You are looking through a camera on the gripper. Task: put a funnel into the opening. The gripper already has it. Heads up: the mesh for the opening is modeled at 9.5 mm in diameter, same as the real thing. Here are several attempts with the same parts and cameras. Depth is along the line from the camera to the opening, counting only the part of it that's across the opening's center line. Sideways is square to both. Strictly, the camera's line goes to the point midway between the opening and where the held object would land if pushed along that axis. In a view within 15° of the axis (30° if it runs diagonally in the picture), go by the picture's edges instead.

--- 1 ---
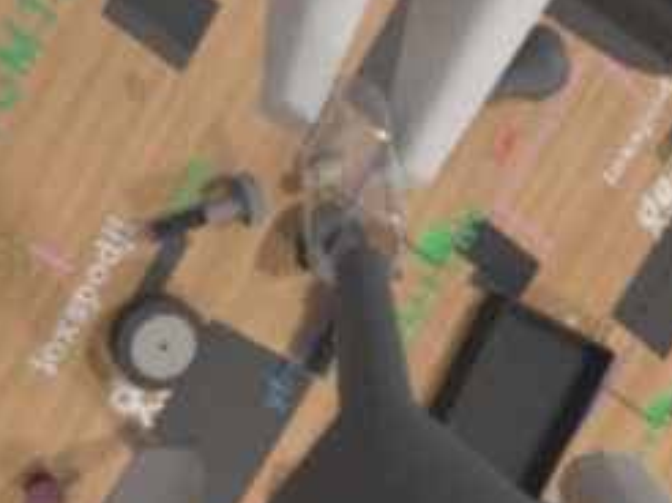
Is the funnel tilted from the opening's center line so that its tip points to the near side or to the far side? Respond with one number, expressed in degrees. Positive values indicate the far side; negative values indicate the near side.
0.0

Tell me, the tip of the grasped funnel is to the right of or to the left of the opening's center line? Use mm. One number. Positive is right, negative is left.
0.0

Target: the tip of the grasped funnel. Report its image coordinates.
(360, 266)

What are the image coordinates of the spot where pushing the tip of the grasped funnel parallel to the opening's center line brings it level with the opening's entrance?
(358, 252)

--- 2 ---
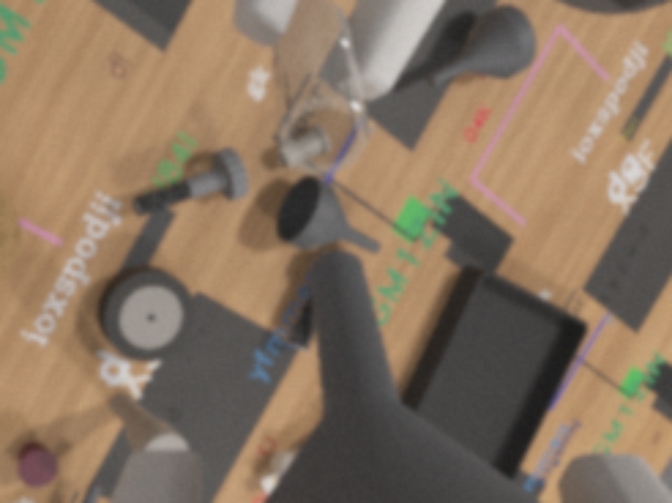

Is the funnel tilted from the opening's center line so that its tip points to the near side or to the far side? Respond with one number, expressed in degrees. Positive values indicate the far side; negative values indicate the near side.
0.4

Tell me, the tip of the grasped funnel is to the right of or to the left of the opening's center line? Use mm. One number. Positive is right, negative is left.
-0.4

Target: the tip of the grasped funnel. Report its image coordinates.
(336, 270)

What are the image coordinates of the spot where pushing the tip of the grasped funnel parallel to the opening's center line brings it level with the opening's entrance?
(321, 150)

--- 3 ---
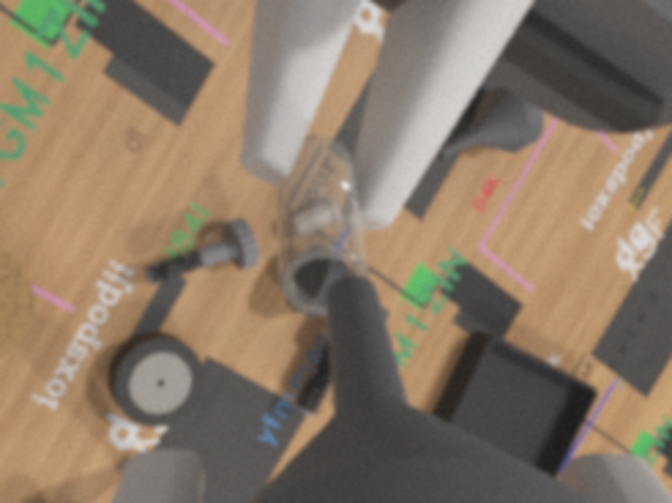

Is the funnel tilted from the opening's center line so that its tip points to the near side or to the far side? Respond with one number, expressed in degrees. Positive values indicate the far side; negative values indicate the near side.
6.4

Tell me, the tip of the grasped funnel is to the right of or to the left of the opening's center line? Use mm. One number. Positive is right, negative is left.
3.5

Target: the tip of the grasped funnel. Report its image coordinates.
(351, 296)

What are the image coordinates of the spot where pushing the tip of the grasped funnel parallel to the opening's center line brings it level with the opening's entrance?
(344, 232)

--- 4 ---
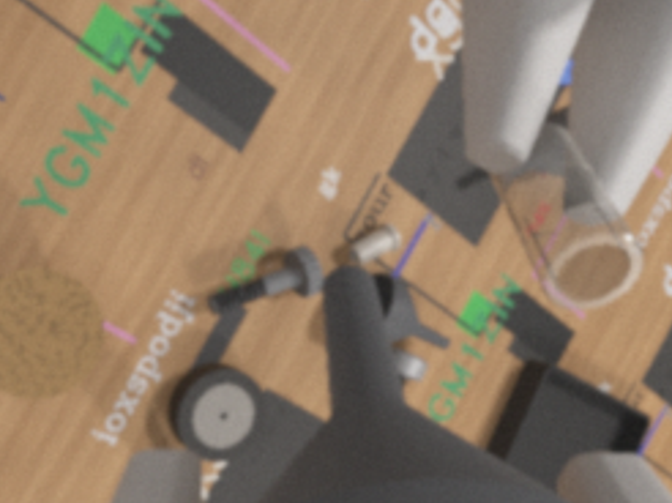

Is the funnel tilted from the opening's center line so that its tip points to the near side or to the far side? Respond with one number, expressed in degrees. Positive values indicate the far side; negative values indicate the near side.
0.0

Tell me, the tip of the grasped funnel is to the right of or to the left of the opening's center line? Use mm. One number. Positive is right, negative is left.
-28.5

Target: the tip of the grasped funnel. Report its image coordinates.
(347, 286)

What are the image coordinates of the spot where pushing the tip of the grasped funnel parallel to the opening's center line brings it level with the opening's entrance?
(343, 261)

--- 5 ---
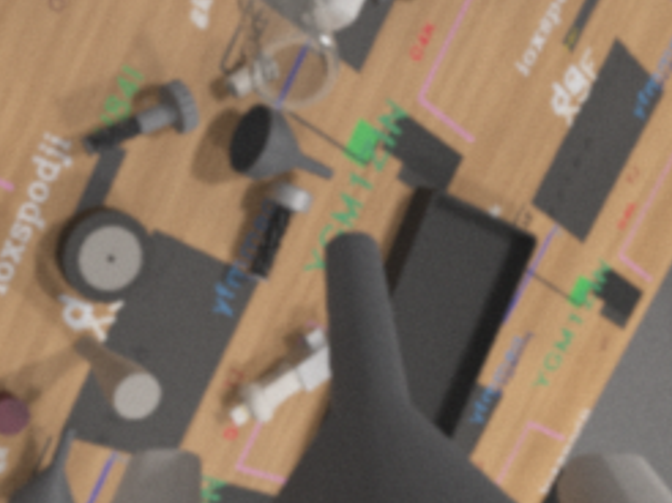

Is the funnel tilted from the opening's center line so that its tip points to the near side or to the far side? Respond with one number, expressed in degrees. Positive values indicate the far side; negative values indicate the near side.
-0.2

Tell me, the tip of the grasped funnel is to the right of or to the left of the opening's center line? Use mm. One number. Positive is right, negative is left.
1.7

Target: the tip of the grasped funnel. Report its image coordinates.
(350, 249)

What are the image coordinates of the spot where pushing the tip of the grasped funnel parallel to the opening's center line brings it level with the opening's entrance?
(307, 75)
